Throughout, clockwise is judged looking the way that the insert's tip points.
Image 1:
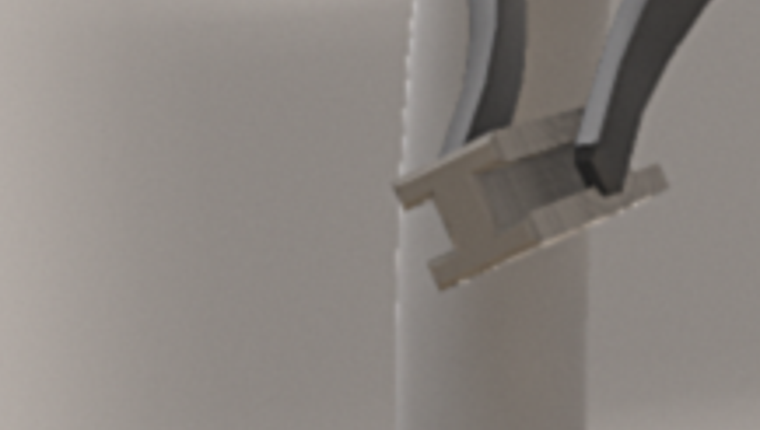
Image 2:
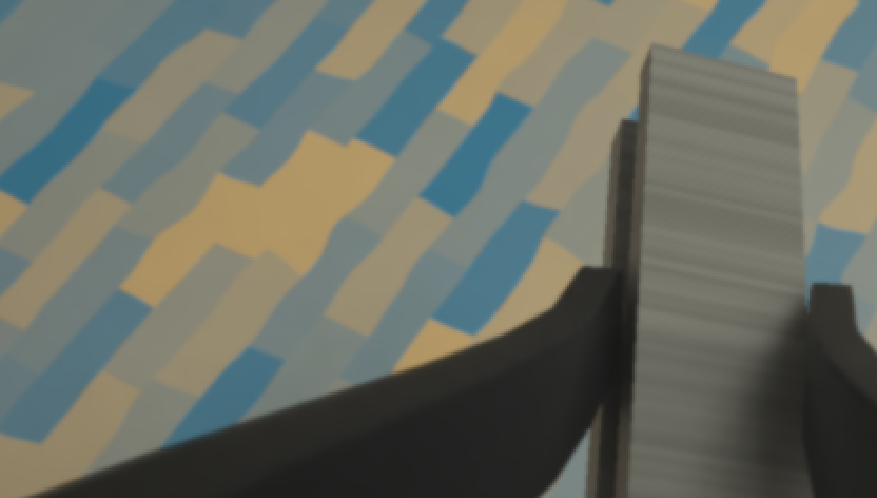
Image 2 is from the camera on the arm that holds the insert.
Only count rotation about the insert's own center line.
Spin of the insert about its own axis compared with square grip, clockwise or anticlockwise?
Clockwise
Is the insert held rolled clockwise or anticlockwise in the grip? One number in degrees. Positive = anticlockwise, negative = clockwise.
-17
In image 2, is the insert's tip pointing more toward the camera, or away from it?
Away
